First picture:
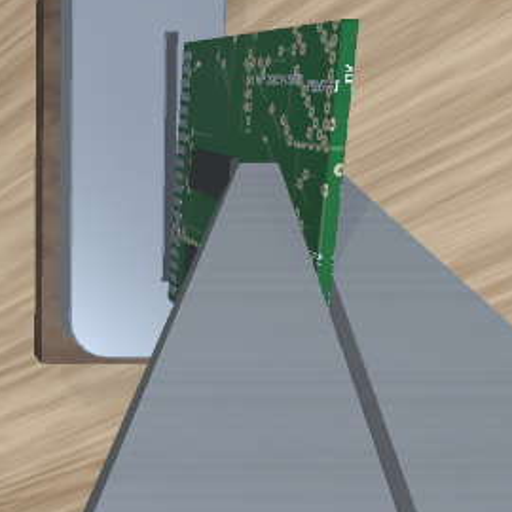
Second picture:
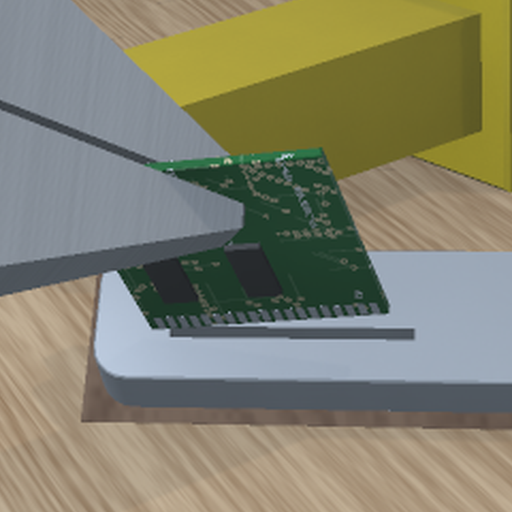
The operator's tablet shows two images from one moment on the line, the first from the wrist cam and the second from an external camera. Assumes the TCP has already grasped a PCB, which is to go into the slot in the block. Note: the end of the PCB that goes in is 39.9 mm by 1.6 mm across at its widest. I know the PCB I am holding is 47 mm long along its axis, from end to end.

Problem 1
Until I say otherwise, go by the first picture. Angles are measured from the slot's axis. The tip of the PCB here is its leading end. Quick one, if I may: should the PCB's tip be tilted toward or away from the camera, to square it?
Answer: Toward
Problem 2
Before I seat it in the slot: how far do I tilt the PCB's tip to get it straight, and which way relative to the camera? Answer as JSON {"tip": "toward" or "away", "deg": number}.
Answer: {"tip": "toward", "deg": 2}
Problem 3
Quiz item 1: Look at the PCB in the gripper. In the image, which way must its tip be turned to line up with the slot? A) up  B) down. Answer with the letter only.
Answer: B
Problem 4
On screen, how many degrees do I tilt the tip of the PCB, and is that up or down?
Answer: 9°, down
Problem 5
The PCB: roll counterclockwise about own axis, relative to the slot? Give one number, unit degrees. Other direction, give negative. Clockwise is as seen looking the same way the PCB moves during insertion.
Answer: 0
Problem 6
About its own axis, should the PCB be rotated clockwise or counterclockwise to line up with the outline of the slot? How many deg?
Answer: 0 deg
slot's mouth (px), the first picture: [169, 157]
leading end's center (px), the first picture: [180, 174]
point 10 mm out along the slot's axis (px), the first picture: [190, 152]
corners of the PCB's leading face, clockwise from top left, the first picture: [183, 43], [193, 43], [177, 297], [167, 297]
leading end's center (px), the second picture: [269, 318]
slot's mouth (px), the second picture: [290, 332]
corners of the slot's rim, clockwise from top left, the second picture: [170, 325], [414, 328], [414, 340], [169, 337]
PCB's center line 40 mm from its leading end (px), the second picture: [203, 189]
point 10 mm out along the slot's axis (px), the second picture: [285, 303]
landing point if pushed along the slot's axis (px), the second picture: [272, 333]
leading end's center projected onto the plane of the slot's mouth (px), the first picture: [170, 175]
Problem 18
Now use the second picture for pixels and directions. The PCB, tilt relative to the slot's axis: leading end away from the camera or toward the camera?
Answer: toward
